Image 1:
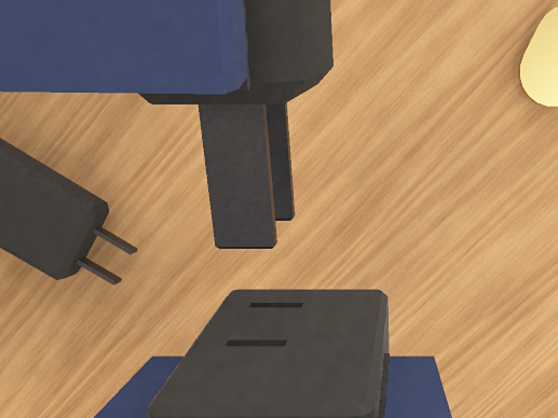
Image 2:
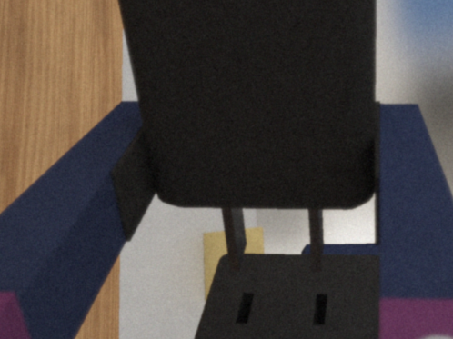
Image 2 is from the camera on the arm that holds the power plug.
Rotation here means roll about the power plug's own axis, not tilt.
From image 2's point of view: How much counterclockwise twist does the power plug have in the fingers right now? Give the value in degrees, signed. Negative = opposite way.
0
